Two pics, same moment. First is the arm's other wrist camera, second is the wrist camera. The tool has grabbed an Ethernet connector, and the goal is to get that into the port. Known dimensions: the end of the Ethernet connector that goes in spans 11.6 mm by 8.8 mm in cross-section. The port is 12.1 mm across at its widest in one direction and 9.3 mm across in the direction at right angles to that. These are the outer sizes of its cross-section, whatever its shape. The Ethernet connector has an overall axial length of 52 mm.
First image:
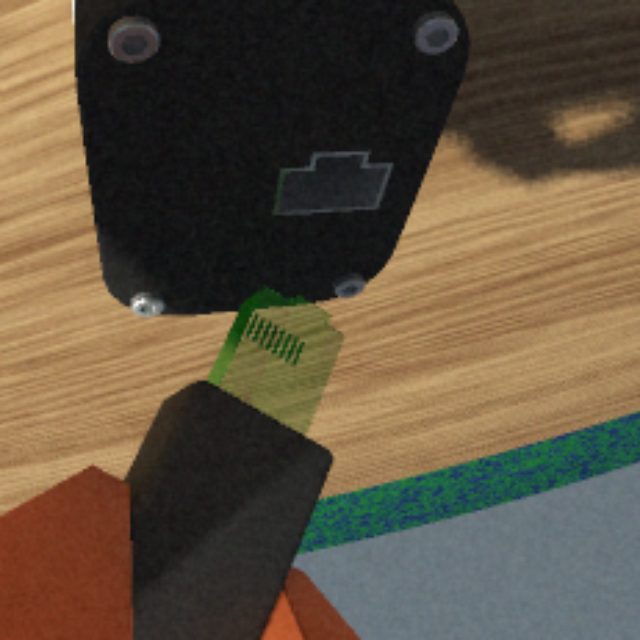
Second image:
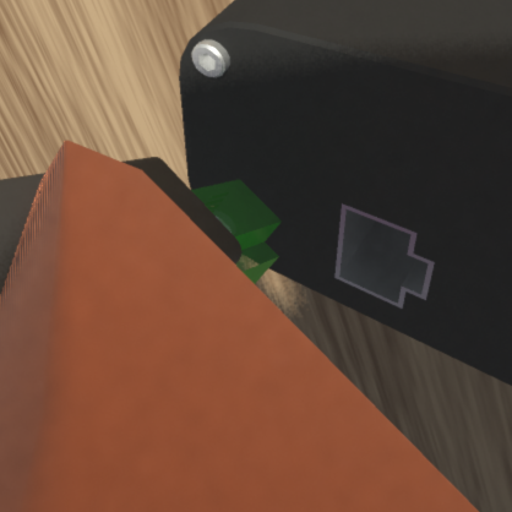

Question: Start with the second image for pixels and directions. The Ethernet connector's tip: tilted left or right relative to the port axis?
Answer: right
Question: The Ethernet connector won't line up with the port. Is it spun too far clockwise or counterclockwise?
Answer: It's spun 21° too far clockwise.
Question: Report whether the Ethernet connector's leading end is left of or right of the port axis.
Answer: left
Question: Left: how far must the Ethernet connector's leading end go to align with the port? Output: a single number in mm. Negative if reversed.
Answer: -13.6
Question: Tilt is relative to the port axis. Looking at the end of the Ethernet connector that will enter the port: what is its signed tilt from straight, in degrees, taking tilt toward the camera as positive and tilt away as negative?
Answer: -28°
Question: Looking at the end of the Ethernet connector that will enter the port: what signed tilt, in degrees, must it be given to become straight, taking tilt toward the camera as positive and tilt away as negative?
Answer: 28°
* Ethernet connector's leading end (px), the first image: (293, 317)
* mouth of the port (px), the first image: (332, 189)
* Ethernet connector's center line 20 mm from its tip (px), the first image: (230, 464)
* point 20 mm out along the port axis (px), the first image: (377, 340)
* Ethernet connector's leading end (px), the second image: (232, 234)
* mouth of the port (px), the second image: (372, 256)
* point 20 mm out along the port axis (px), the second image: (290, 389)
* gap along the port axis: 9.1 mm
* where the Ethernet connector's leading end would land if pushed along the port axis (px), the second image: (271, 187)
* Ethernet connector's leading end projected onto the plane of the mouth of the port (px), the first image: (279, 257)
